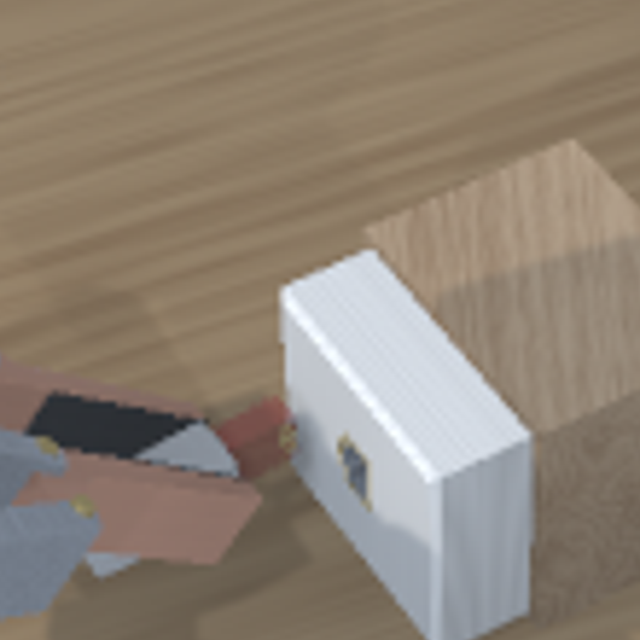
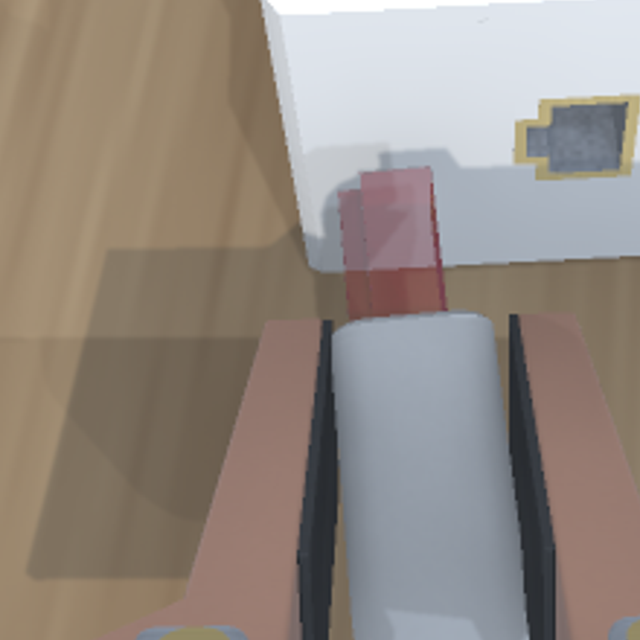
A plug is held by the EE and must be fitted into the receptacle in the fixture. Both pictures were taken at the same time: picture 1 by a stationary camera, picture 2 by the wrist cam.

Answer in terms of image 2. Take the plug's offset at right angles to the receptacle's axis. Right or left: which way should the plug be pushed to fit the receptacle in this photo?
It should be pushed to the right.
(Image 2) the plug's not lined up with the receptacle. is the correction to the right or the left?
to the right
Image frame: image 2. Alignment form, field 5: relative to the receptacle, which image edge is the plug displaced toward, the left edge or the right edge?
Left edge
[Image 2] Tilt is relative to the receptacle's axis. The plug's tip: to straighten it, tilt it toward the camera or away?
Away, by 4°.
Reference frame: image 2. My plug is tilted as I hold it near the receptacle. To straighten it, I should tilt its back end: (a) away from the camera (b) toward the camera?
b
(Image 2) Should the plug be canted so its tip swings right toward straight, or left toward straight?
Right
